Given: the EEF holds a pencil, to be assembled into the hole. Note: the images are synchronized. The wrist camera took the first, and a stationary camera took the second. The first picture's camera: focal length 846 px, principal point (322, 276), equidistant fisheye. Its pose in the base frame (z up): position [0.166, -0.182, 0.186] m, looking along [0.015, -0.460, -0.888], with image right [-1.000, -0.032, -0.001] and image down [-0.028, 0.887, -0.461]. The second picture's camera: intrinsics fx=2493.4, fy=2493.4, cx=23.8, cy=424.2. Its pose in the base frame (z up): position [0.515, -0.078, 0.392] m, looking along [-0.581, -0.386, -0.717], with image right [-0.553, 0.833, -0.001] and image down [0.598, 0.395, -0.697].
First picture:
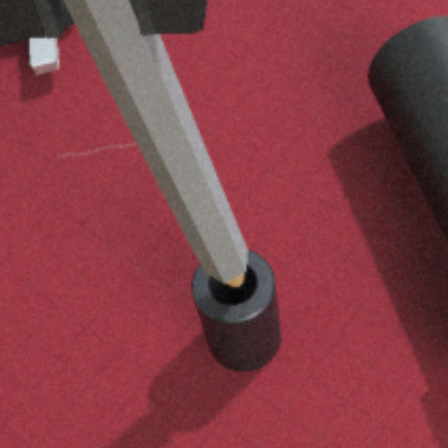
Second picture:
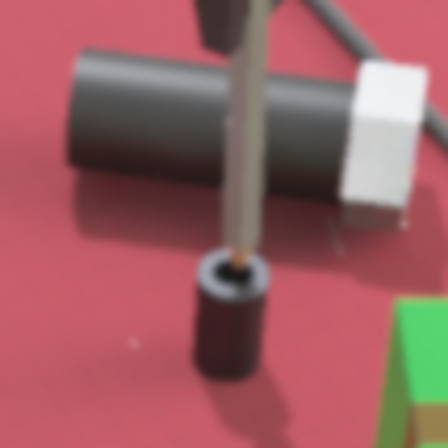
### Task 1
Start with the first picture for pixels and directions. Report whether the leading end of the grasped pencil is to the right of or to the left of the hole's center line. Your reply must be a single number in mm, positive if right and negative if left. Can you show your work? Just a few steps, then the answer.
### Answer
Lower end at (238, 286), hole at (232, 283)
Gap along the axis ≈ 0.2 mm
Pushed straight in, it lands at (238, 287)
Its miss has a component of 4.9 px right
Scale that way ≈ 5.75 px/mm
Offset = 4.9 / 5.75 = 0.9 mm
So: +0.9

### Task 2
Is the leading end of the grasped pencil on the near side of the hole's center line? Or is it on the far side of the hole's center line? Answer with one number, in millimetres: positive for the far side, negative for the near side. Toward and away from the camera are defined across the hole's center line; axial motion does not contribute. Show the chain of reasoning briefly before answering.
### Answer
The first picture: lower end at (238, 286), hole at (232, 283)
The second picture: lower end at (239, 270), hole at (233, 272)
Let g be the gap along the axis, d the offset away from the first picture's camera, and s the offset to the right in the first picture
s ≈ 0.9 mm
In the first picture it looks -0.8 mm out along the axis: 0.46 g + 0.89 d - 0.01 s = -0.8
In the second picture it looks 0.6 mm out along the axis: 0.74 g + 0.14 d + 0.66 s = 0.6
Solving: g = 0.2 mm, d = -1.0 mm
So: -1.0
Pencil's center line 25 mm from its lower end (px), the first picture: (204, 214)
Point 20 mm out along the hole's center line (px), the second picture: (239, 196)
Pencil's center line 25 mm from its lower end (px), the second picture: (242, 184)
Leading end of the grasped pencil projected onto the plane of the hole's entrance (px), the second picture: (239, 271)

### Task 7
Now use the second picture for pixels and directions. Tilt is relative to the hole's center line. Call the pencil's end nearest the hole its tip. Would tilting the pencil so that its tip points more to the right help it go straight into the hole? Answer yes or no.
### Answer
no

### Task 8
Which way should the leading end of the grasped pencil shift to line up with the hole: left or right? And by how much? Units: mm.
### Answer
Left, 1.2 mm
